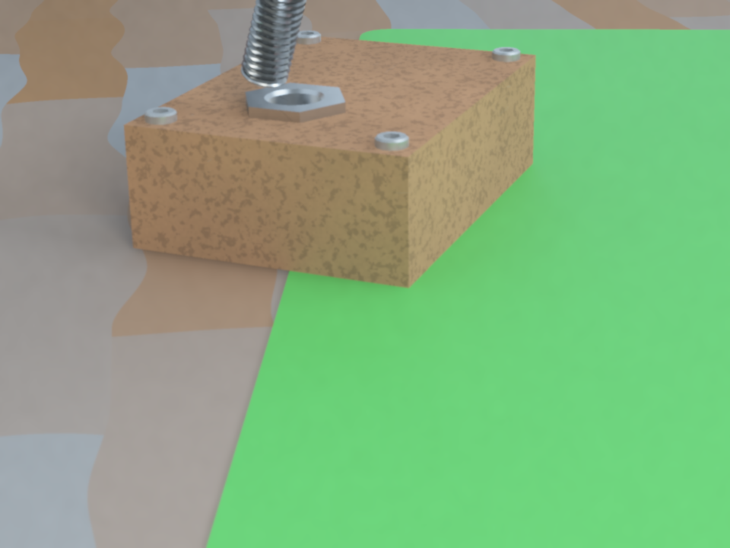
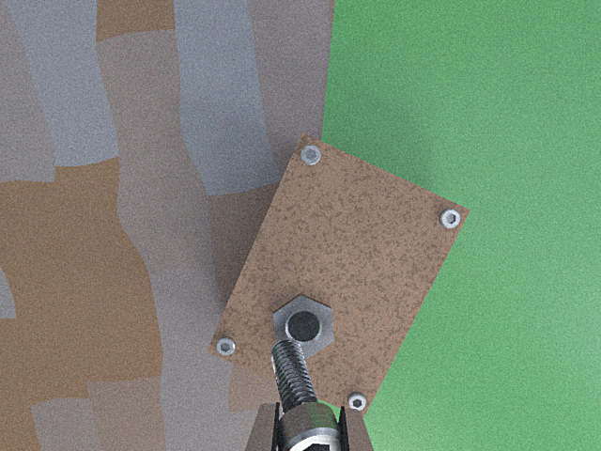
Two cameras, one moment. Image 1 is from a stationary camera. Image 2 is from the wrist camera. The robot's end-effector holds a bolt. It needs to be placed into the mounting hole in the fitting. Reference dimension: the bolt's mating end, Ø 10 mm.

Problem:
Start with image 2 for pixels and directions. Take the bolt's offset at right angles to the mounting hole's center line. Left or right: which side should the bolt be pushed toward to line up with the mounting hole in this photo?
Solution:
right

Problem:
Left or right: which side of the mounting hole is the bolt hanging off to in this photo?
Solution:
left

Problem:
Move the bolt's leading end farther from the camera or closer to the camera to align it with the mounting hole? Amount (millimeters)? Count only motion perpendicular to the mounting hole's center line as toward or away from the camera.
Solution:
4.9 mm closer

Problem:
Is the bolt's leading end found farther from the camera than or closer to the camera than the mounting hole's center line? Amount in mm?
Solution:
4.9 mm farther

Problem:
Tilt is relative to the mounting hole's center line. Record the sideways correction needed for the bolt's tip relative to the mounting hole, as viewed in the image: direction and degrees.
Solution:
Right, 15°

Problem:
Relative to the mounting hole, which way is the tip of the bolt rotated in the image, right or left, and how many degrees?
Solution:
Left, 15 degrees

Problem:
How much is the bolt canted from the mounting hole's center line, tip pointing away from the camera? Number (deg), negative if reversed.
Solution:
-15

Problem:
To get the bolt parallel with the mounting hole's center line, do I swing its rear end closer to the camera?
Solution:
Yes
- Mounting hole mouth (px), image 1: (294, 96)
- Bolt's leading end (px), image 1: (263, 75)
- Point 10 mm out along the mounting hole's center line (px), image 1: (293, 49)
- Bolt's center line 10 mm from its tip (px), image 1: (273, 33)
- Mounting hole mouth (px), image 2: (303, 327)
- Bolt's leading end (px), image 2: (285, 349)
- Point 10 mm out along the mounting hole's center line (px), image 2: (303, 341)
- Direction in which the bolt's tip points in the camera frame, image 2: [-0.24, -0.38, 0.90]
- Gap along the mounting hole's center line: 5.9 mm
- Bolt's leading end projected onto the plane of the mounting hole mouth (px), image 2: (286, 340)
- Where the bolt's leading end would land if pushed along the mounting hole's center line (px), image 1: (264, 103)
